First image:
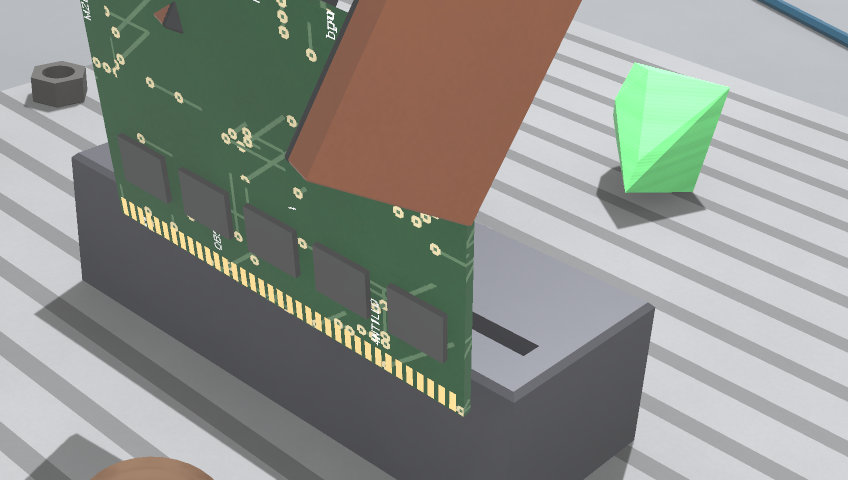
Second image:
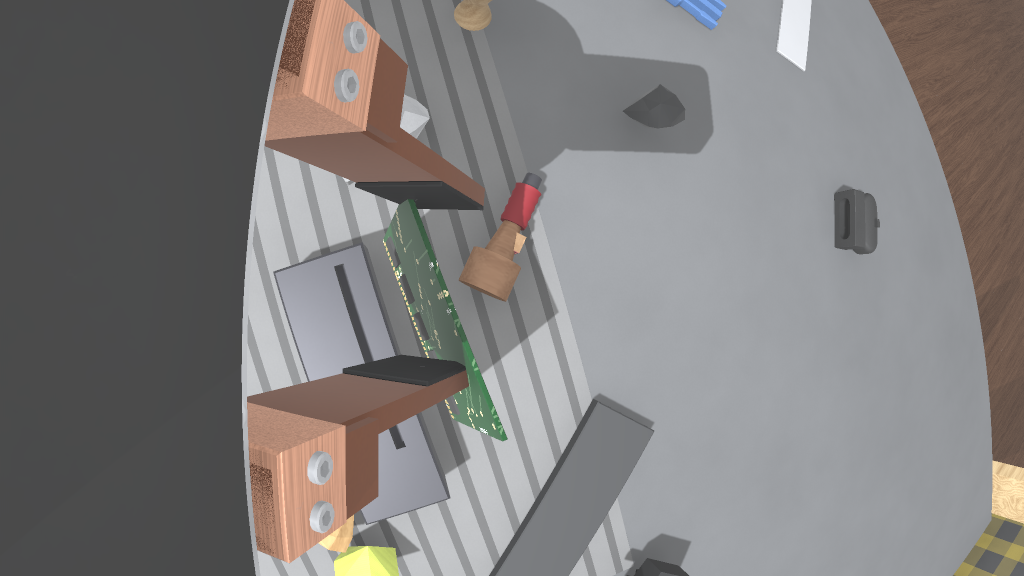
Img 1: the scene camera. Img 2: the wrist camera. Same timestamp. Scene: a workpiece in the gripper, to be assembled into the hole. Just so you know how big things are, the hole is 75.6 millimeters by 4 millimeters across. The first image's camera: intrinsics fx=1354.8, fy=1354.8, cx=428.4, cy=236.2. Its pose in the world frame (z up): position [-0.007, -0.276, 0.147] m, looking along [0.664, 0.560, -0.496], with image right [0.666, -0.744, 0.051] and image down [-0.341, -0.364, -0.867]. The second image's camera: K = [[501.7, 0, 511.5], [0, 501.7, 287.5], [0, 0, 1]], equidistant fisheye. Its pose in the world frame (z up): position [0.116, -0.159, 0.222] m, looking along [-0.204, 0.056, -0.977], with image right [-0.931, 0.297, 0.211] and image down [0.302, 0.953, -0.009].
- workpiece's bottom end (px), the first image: [282, 304]
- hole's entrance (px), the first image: [356, 259]
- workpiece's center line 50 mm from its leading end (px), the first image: [253, 30]
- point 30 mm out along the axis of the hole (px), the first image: [361, 98]
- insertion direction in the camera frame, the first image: [-0.05, 0.87, 0.50]
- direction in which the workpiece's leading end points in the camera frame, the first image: [0.01, 0.76, 0.65]
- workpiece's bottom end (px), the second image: [418, 329]
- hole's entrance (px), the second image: [368, 358]
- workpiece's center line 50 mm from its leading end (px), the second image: [447, 318]
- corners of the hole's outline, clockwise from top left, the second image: [333, 266], [343, 263], [405, 446], [396, 449]
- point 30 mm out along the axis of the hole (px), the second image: [362, 371]
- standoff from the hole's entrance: 3.0 mm
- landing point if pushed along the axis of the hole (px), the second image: [418, 329]
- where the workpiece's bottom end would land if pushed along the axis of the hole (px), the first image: [282, 320]

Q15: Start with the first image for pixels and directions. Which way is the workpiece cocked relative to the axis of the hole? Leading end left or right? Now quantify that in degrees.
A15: right, 3.8 degrees

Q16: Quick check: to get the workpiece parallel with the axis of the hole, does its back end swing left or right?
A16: right

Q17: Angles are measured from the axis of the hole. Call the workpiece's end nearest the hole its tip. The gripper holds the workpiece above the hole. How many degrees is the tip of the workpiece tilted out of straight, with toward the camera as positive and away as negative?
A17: -10.6°

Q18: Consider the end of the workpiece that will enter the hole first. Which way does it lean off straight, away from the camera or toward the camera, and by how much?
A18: Away from the camera, 10.6°

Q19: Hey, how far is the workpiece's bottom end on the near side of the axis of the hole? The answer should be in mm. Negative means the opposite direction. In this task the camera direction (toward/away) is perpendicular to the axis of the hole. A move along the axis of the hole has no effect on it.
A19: 19.0

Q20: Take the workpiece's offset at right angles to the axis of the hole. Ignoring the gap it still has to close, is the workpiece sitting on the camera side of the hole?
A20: Yes

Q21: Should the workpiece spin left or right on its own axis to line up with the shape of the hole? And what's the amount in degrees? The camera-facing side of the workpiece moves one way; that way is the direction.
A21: left, 2.9 degrees

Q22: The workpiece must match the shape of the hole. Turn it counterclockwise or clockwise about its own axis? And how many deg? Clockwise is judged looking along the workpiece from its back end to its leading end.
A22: clockwise, 2.9 degrees

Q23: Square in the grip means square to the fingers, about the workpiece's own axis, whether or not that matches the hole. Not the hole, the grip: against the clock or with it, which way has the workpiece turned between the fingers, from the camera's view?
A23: against

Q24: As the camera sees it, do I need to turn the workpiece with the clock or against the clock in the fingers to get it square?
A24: with

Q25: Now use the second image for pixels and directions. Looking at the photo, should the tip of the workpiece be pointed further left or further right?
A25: It should be pointed further right.
